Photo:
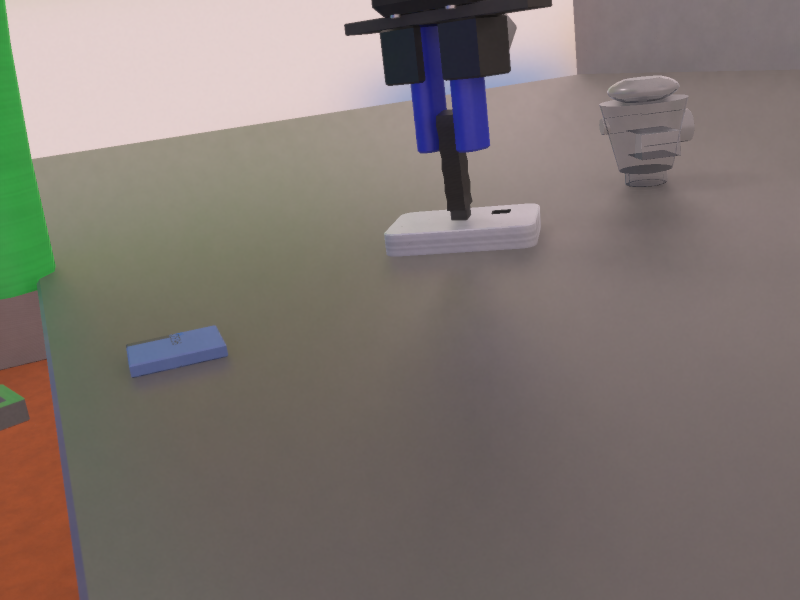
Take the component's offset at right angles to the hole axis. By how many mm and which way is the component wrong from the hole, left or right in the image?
20.7 mm left

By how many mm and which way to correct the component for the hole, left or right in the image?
20.7 mm right

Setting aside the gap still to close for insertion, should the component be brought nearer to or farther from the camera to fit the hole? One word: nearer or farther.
farther

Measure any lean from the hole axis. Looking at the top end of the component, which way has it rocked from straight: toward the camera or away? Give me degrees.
Toward the camera, 6.1°

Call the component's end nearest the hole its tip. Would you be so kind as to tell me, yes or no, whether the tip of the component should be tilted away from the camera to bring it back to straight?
No

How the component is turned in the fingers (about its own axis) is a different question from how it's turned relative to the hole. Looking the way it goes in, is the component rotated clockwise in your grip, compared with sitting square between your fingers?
No
